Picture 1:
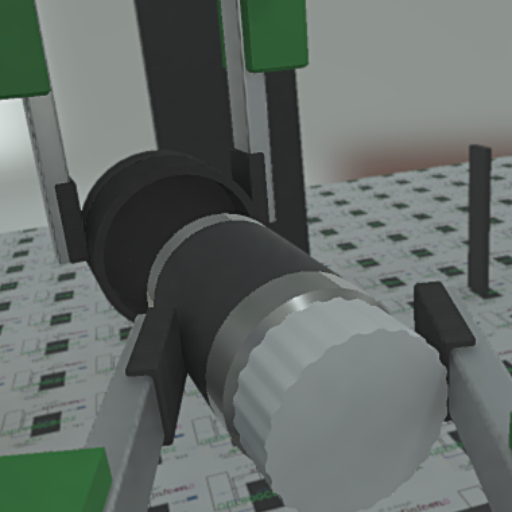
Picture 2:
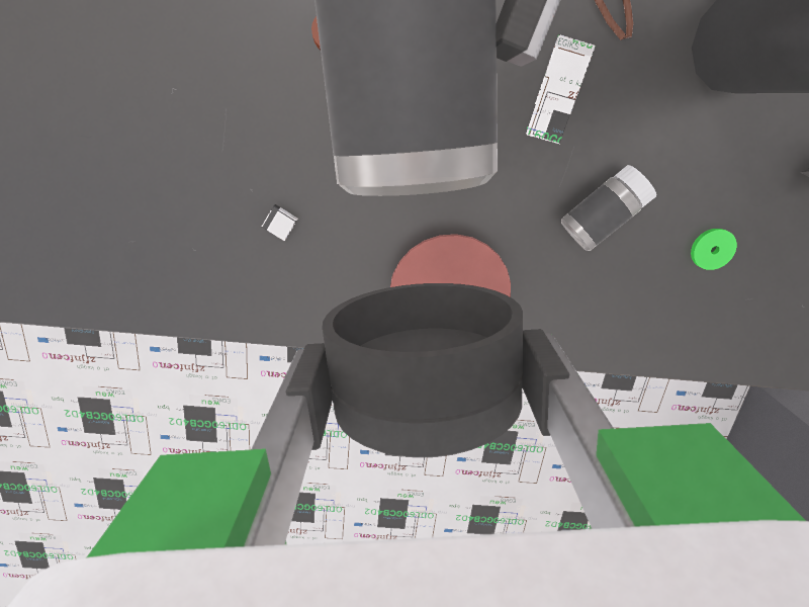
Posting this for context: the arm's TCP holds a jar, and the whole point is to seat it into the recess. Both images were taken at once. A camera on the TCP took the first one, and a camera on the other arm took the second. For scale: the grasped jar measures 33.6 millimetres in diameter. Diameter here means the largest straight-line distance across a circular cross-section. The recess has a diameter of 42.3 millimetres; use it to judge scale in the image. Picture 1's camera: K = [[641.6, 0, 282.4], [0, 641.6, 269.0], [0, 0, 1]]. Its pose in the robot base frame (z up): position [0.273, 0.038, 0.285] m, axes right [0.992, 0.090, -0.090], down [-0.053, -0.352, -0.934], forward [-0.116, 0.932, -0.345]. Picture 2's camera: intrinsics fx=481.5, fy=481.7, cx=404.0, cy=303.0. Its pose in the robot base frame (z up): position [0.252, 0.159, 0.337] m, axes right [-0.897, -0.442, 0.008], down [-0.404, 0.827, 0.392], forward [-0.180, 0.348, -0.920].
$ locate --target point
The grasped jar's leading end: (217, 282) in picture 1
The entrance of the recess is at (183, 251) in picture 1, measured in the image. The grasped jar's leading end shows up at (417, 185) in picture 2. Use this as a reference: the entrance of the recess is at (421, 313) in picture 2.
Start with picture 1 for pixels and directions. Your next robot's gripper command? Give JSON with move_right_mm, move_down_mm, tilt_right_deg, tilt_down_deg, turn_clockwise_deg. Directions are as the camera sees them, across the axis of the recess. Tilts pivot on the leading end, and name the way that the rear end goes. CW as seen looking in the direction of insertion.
{"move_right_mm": 1.1, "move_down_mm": 2.5, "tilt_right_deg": 0, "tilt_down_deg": 0, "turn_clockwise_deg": 0}
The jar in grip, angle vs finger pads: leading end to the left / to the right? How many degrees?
left, 24 degrees
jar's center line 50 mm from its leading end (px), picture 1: (323, 387)
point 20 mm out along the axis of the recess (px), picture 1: (207, 277)
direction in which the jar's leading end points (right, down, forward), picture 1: [-0.43, -0.33, 0.84]
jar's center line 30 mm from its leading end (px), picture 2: (406, 25)
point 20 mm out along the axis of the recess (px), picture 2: (415, 230)
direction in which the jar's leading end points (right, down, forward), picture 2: [0.08, 0.94, 0.34]
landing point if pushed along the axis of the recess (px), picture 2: (425, 316)
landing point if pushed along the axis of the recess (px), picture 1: (178, 243)
